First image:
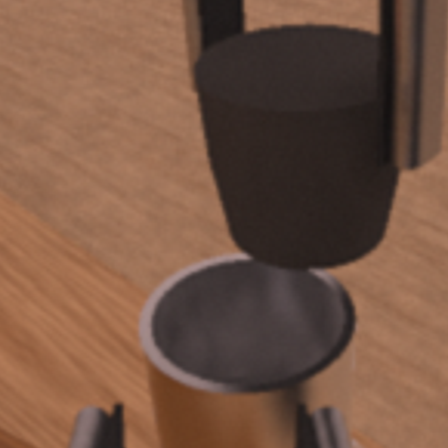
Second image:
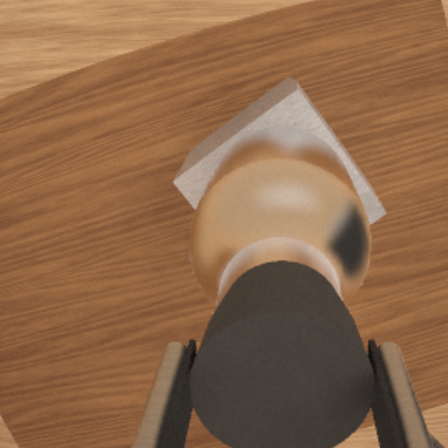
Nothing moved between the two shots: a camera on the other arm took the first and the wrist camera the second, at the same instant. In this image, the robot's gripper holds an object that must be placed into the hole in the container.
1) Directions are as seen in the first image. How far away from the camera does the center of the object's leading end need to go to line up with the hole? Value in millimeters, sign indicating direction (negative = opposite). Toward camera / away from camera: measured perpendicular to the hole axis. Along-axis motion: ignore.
-10
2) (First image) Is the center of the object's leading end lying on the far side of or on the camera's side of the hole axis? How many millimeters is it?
Far side, 10 mm
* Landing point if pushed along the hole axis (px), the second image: (282, 293)
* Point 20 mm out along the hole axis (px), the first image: (239, 211)
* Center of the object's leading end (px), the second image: (282, 315)
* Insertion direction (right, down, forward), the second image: [0.00, -0.35, 0.94]
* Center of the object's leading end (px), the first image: (307, 223)
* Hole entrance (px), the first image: (247, 316)
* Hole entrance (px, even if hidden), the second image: (279, 346)
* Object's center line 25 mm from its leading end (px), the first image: (304, 81)
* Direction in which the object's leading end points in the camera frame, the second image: [0.00, -0.35, 0.94]
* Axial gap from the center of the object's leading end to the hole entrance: 10 mm
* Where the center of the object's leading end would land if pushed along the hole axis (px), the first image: (308, 274)
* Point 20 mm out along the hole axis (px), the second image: (279, 395)
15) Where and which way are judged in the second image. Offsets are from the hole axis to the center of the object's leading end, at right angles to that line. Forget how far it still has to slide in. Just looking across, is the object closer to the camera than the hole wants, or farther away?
closer
